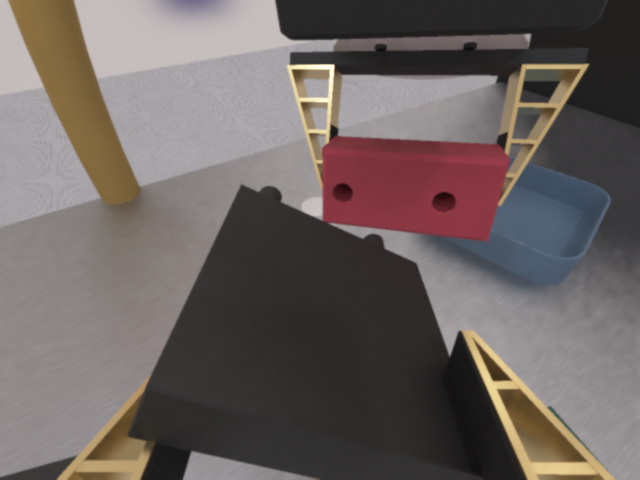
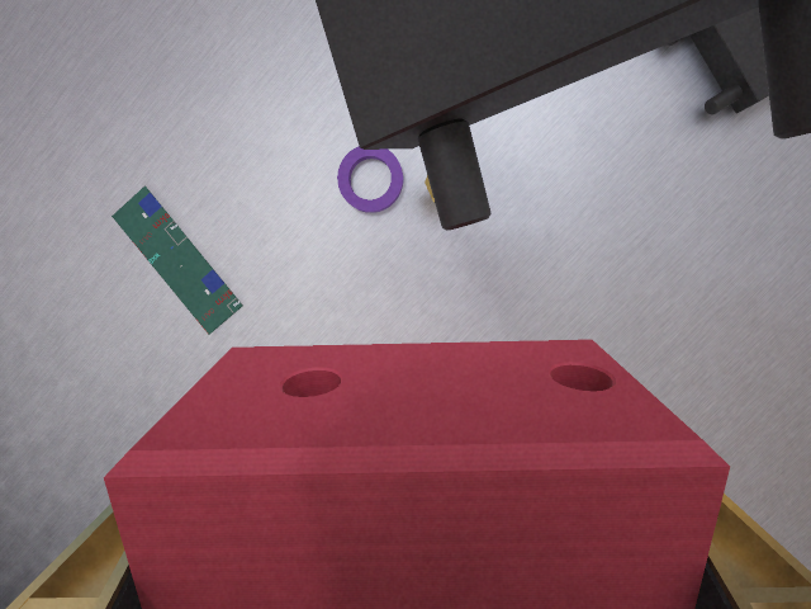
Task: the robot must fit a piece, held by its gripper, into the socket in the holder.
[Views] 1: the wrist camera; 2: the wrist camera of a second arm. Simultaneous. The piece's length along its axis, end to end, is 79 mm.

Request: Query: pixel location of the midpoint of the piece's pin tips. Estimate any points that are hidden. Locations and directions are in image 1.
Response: (323, 219)
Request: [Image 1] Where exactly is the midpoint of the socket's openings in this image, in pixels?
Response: (391, 197)
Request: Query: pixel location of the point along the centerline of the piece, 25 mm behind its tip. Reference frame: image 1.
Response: (323, 262)
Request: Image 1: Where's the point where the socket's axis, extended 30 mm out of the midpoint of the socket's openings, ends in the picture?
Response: (383, 229)
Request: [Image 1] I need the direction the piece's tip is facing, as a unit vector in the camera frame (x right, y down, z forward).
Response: [0.01, -0.58, 0.82]
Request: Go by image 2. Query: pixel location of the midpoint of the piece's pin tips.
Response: (609, 185)
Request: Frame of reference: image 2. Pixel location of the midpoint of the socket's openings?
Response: (445, 378)
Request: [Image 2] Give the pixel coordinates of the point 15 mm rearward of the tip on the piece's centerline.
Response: (587, 69)
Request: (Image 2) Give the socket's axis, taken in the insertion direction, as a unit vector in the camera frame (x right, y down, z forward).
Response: [0.03, 0.95, 0.30]
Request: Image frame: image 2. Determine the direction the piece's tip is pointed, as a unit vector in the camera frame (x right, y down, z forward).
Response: [0.28, 0.94, 0.19]
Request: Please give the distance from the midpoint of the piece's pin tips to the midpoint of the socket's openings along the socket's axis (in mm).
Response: 28.6
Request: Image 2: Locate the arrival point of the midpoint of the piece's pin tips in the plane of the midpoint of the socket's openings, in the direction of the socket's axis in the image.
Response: (587, 376)
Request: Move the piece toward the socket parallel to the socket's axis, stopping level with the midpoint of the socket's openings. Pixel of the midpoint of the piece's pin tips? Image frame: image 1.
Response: (340, 192)
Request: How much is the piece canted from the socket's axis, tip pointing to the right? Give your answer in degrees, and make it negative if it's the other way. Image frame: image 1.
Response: -16.3
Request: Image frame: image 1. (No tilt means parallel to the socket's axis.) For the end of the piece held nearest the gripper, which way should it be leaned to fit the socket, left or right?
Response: left
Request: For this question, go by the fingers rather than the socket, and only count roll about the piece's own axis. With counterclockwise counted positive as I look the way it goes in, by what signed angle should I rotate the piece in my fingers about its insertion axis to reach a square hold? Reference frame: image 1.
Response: 28.9°
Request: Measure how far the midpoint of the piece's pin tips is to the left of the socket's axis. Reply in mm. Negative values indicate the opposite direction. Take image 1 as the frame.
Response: 20.9
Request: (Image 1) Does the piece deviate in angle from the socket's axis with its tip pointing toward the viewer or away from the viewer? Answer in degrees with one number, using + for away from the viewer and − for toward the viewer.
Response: -0.8
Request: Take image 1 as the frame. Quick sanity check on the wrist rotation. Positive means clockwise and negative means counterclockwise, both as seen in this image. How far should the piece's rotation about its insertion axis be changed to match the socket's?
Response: -28.9°
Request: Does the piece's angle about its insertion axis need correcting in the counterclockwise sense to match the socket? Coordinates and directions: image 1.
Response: Yes.
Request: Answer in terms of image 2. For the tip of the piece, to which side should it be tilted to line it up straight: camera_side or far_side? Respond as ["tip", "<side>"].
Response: ["tip", "far_side"]
